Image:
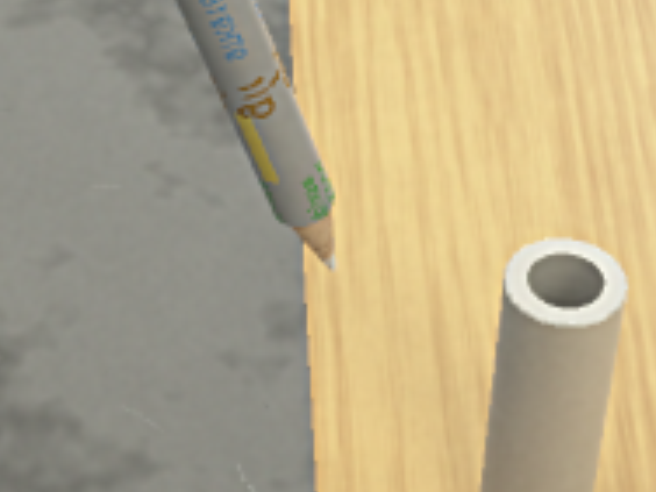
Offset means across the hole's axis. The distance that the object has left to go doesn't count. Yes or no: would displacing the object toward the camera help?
No

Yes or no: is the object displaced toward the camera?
Yes

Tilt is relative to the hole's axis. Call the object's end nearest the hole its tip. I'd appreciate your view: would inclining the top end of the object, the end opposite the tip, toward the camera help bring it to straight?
No

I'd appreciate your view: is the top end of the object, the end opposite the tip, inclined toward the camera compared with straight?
Yes

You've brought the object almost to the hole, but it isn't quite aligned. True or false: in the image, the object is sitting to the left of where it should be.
True

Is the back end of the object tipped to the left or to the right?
left

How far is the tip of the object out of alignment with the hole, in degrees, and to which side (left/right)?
14 degrees, right
